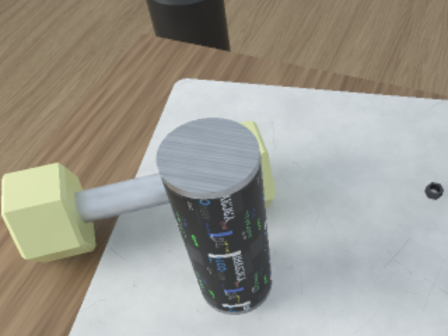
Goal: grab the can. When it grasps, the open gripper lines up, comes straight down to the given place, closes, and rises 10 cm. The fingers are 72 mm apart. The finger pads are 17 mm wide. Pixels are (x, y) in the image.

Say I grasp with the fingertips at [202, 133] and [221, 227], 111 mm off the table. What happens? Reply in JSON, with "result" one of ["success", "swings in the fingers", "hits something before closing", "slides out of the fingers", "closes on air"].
{"result": "success"}
